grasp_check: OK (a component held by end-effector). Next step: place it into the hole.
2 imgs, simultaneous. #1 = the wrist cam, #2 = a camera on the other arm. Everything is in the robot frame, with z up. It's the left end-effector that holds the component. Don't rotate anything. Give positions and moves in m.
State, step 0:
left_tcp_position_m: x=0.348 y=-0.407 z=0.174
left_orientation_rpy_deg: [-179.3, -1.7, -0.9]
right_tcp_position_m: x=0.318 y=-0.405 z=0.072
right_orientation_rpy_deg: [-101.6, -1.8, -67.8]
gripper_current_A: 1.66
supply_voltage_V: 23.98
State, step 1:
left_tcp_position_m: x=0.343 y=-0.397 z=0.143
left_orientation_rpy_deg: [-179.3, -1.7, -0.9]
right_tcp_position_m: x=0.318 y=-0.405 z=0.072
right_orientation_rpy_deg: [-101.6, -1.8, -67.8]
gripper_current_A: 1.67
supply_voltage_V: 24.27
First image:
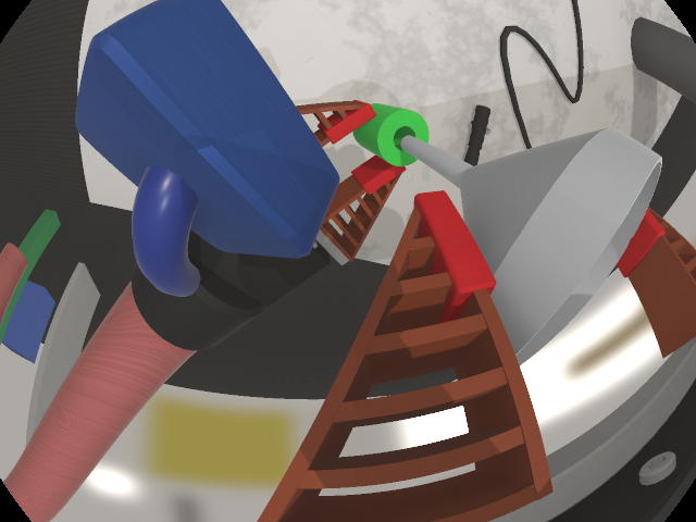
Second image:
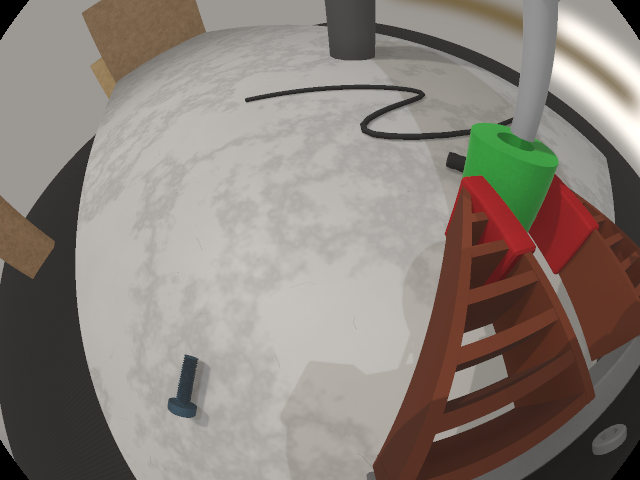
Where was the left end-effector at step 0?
x=0.348 y=-0.407 z=0.174
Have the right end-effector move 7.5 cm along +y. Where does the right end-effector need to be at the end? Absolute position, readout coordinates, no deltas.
x=0.318 y=-0.330 z=0.072
